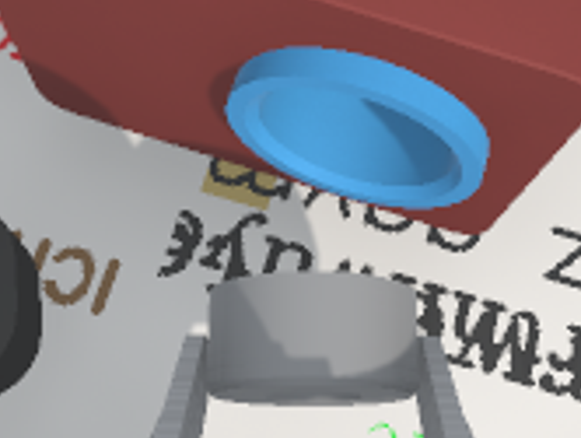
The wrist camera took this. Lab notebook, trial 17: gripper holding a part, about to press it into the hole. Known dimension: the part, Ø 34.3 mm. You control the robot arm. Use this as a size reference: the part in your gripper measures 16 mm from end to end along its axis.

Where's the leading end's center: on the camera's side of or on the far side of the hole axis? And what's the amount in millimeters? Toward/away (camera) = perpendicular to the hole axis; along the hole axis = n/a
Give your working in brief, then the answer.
Leading end at x=313, y=296, hole at x=351, y=149
Gap along the axis ≈ 26.2 mm
Pushed straight in, it lands at x=356, y=158
Its miss has a component of 6.4 px away from the camera
Scale that way ≈ 2.31 px/mm
Offset = 6.4 / 2.31 = 2.8 mm
Final answer: Far side, 2.8 mm
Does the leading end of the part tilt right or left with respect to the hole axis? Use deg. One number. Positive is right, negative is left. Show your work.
Leading end at x=313, y=296
10 mm back along its center line: x=312, y=356
If it were straight, that would be at x=295, y=353
The difference has a component of 17.8 px right
At about 6.14 px/mm, that's 17.8 / 6.14 = 2.9 mm
Its rear end leans asin(2.9 / 10) = 17° that way, so its leading end points left
Final answer: -17
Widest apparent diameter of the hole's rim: 204 px
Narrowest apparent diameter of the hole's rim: 83 px
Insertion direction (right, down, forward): [0.29, -0.90, 0.32]
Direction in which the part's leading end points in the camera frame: [0.00, -0.95, 0.30]
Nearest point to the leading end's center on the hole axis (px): x=306, y=290
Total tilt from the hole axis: 17°
